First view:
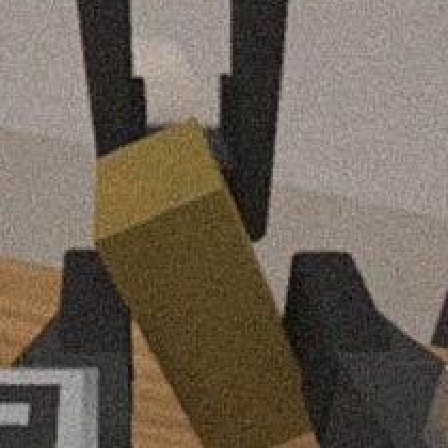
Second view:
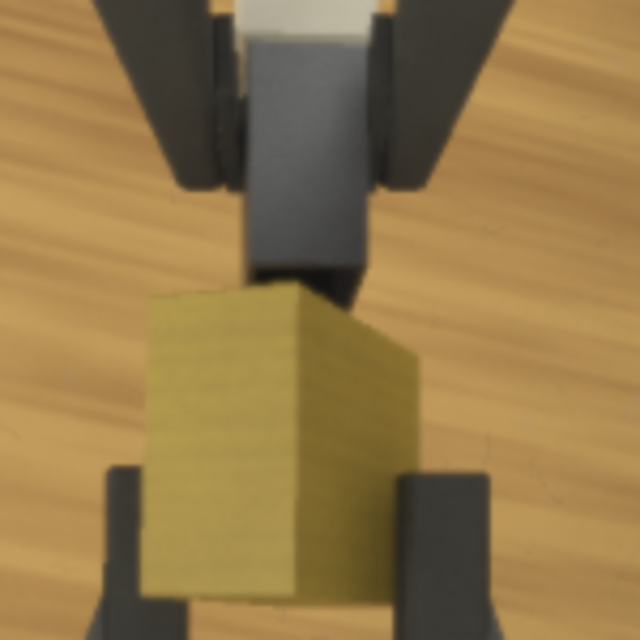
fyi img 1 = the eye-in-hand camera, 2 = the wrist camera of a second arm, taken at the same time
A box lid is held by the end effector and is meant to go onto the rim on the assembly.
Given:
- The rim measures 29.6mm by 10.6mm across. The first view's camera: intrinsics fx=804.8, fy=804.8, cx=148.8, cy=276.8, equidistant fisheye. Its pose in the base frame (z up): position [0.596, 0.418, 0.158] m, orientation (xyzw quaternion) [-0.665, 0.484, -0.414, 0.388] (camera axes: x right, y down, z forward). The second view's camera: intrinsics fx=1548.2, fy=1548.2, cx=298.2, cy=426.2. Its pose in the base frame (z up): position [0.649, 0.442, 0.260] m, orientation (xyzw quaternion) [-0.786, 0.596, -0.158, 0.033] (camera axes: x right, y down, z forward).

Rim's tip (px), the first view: (194, 267)
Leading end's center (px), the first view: (195, 242)
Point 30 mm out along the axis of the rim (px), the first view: (224, 382)
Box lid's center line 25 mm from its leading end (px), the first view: (217, 341)
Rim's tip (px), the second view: (299, 306)
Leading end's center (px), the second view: (296, 327)
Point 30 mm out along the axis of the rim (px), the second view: (299, 617)
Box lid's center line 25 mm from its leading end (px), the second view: (293, 596)
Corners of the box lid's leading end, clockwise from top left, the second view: (147, 294), (297, 281), (421, 354), (294, 363)
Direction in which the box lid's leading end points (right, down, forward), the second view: [0.01, -0.99, 0.15]
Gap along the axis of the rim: 3 mm
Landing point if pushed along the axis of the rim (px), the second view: (296, 292)
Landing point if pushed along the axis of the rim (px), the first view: (192, 233)
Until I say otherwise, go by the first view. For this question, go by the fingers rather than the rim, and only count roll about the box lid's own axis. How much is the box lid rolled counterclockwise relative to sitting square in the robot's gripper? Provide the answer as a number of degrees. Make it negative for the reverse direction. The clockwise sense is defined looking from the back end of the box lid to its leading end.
26
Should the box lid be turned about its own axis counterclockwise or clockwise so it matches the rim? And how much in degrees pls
Clockwise, 26°
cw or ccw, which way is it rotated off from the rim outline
ccw
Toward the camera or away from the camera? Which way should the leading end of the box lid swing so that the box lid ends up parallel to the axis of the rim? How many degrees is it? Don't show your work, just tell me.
Away, 2°
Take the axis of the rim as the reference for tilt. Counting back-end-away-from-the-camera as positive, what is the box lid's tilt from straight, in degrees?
2 degrees
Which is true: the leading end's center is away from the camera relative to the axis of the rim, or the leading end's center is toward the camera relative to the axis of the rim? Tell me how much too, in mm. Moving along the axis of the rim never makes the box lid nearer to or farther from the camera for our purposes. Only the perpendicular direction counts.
Toward, 5 mm
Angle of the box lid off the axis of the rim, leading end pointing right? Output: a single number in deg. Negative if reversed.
1
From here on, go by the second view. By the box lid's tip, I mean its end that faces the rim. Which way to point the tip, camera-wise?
Away from the camera.
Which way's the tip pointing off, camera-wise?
Toward the camera.
